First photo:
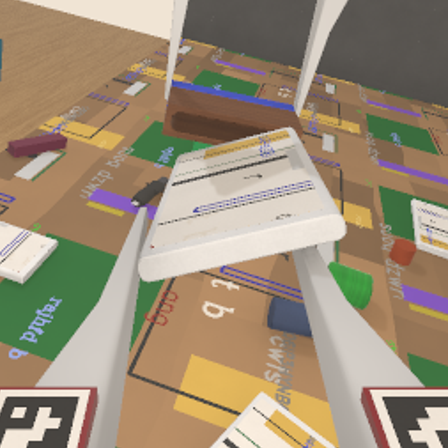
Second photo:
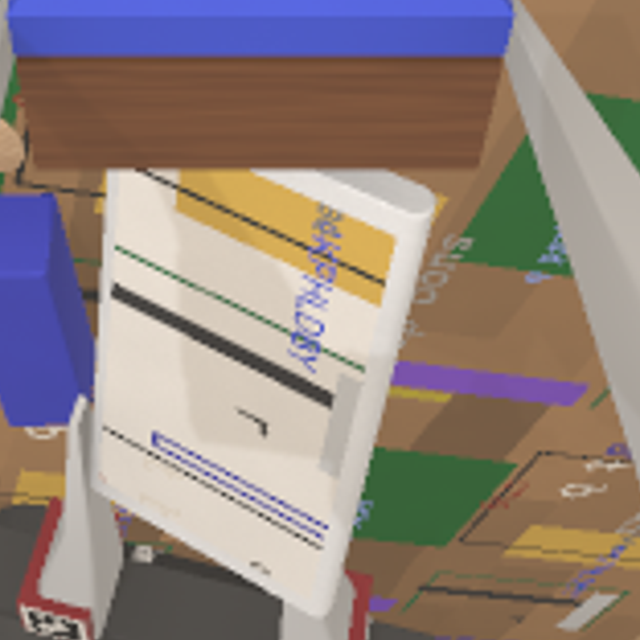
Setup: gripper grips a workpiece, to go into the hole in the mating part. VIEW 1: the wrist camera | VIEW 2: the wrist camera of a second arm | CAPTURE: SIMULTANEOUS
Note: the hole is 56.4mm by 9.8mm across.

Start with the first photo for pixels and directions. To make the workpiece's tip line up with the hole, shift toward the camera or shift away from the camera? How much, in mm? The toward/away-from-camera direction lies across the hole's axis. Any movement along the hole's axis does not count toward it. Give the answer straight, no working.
4.2 mm toward
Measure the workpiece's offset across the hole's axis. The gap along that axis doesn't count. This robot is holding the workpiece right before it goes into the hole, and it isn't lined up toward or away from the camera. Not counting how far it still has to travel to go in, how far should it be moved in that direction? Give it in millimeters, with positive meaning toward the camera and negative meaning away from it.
+4.2 mm
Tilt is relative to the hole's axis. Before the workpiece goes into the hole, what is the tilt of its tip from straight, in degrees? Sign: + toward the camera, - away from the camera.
-12°
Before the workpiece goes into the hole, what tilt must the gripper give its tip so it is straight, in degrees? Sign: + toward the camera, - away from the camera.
+12°
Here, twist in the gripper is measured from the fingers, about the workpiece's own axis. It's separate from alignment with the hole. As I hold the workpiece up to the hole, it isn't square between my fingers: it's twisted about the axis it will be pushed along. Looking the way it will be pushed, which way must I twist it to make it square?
Clockwise
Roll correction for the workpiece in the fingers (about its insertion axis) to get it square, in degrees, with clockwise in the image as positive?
15°
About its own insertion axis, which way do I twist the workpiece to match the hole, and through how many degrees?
Clockwise, through 28 degrees.
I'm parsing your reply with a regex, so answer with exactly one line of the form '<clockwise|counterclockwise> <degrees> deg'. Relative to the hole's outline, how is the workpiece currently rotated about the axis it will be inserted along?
counterclockwise 28 deg
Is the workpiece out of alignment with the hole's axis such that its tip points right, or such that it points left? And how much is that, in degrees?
1° right
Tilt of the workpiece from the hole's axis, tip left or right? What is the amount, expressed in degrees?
1° right
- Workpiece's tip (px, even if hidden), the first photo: (235, 148)
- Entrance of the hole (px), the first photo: (232, 133)
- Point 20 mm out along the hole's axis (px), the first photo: (234, 152)
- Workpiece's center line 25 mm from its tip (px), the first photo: (236, 163)
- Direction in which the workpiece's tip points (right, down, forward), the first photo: [0.08, -0.25, 0.96]
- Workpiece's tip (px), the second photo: (268, 134)
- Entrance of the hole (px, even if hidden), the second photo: (255, 125)
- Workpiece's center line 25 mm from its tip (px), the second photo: (251, 249)
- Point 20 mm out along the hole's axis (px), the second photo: (253, 203)
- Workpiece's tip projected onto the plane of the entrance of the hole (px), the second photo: (269, 105)
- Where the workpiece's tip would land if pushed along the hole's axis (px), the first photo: (234, 141)
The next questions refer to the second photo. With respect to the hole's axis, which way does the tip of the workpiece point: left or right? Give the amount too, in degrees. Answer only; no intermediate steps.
5° right
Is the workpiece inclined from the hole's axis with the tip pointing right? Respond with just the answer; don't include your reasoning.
Yes
